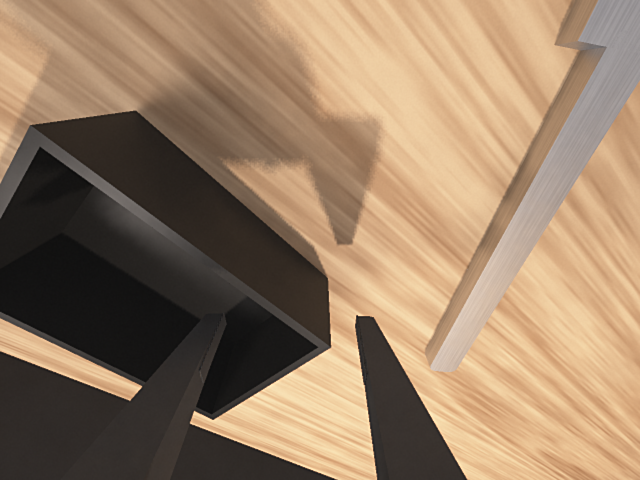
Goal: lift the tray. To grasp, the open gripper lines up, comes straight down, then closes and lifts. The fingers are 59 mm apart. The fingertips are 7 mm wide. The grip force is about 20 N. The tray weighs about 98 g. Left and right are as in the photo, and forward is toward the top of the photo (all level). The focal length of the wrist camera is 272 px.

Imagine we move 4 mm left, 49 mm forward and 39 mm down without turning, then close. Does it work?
No

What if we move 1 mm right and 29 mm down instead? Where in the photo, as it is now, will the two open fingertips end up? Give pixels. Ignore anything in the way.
(242, 278) and (350, 280)
